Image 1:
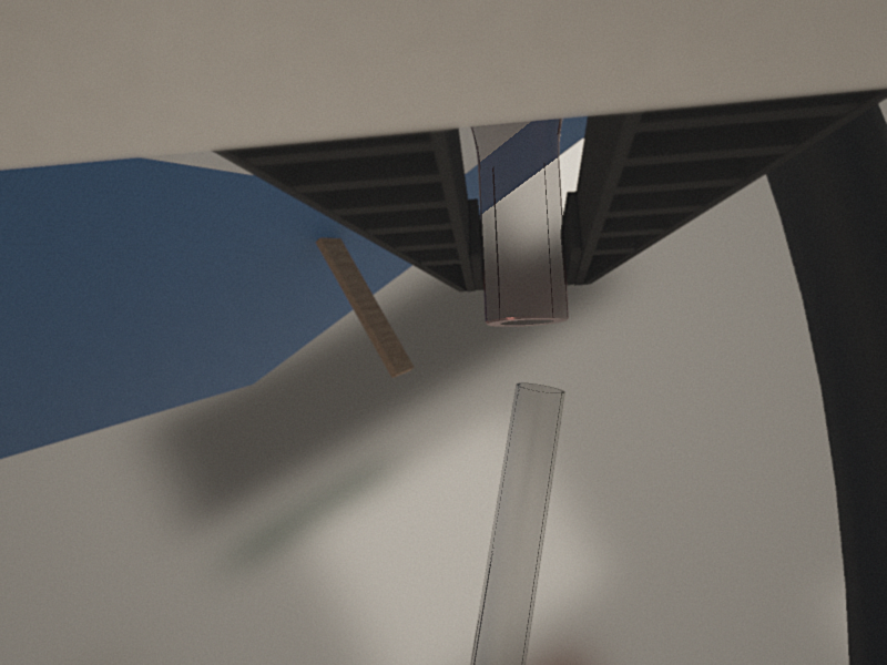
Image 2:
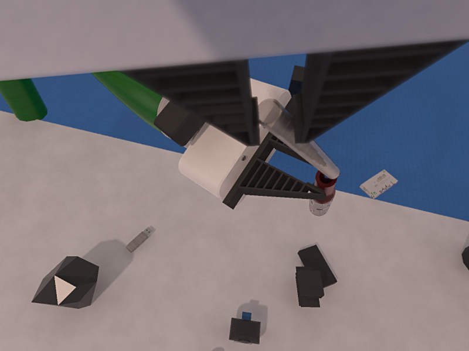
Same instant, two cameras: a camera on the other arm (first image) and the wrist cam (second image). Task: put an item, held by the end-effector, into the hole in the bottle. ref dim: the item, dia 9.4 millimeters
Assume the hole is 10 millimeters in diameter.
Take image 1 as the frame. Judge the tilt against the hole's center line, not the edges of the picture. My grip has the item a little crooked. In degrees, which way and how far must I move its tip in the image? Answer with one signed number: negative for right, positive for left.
12°

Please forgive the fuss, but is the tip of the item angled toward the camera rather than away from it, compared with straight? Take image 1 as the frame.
No

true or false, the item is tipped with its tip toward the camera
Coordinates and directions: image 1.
false

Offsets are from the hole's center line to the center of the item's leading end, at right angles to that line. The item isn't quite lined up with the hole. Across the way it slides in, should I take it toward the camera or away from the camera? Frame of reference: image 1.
toward

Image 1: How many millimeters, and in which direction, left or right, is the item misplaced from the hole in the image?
2 mm, right

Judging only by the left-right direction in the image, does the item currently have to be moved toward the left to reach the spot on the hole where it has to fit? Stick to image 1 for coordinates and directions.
Yes
